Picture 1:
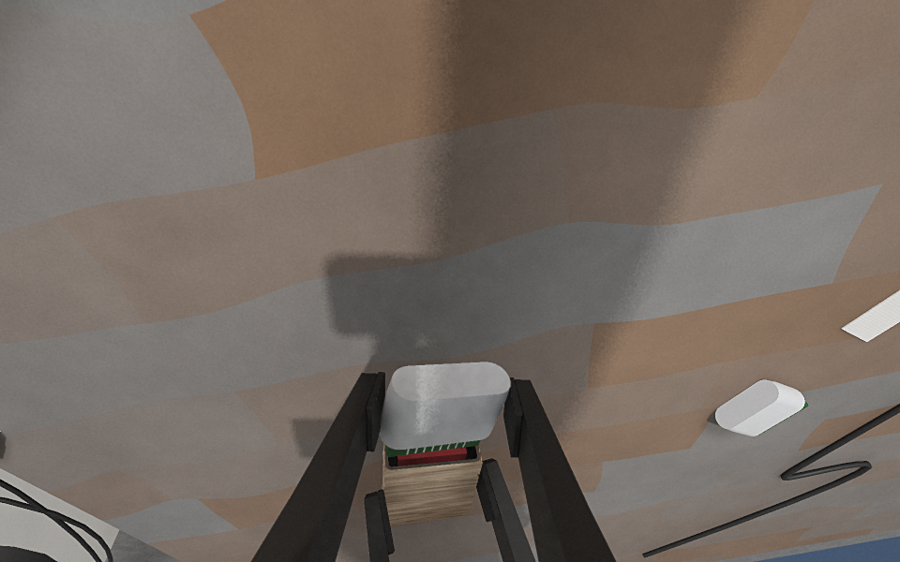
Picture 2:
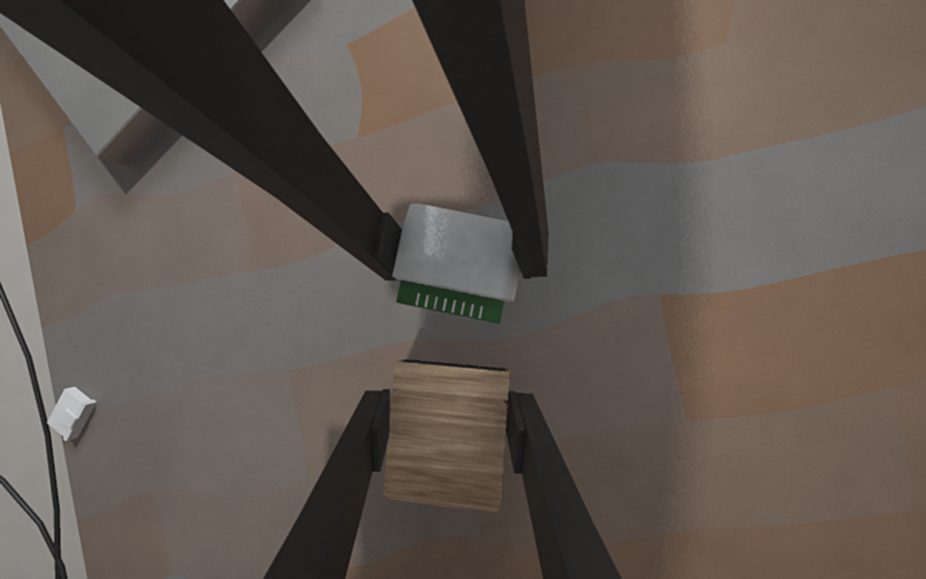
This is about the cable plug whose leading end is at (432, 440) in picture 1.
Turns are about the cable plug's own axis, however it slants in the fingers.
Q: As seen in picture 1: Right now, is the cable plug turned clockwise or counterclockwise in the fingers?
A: counterclockwise

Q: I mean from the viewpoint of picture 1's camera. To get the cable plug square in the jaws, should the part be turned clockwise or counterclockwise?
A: clockwise

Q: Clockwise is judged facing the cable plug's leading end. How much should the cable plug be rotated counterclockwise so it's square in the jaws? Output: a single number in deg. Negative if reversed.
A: +18
